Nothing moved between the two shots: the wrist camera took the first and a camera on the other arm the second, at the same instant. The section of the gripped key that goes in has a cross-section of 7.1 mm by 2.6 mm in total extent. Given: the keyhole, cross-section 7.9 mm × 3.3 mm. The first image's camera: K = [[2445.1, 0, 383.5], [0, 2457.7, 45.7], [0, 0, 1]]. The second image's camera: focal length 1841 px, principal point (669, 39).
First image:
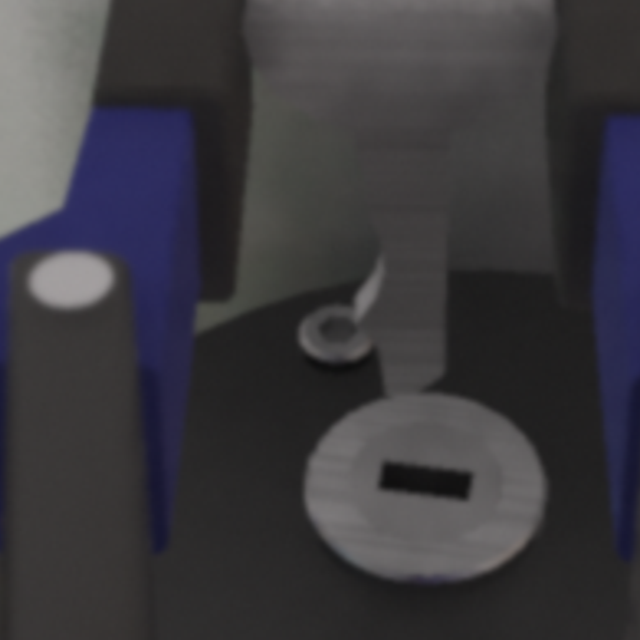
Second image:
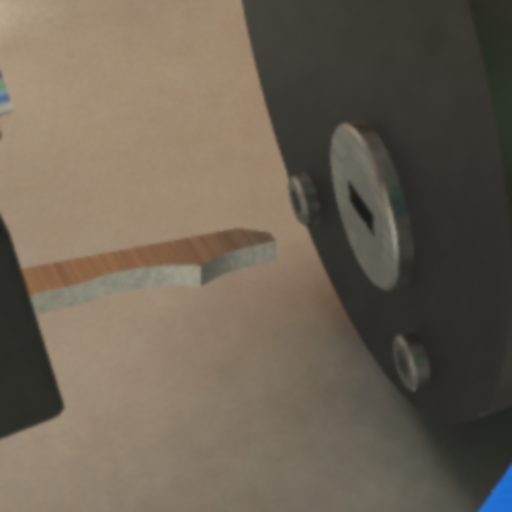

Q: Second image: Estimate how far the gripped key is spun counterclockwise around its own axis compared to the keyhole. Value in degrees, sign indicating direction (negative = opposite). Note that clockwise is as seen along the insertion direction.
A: 8
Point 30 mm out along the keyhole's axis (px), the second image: (108, 281)
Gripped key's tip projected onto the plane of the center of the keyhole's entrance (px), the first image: (398, 478)
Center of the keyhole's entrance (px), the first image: (425, 481)
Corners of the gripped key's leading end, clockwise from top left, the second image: (270, 232), (276, 240), (276, 260), (270, 252)
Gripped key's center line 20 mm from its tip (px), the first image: (399, 225)
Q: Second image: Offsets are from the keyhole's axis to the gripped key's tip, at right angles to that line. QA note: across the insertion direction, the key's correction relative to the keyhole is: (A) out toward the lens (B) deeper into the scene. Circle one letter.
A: B
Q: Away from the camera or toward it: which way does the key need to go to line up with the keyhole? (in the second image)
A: away
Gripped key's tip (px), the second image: (273, 246)
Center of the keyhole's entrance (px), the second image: (361, 207)
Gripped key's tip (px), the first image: (399, 383)
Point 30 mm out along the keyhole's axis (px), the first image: (431, 222)
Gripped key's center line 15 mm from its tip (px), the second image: (142, 271)
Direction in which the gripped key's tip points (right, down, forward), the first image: [0.00, 0.70, 0.72]
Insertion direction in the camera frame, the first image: [0.00, 0.77, 0.64]
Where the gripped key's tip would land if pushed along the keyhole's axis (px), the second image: (368, 218)
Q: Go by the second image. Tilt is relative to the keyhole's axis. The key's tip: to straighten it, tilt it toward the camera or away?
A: Toward, by 3°.
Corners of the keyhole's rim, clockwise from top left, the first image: (382, 460), (474, 472), (469, 502), (376, 490)
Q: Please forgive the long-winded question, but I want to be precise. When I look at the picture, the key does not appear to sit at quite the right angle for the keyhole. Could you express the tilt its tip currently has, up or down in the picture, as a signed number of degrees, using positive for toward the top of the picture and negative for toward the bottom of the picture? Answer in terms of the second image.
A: -5°
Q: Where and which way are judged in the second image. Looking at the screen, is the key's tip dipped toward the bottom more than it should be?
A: Yes
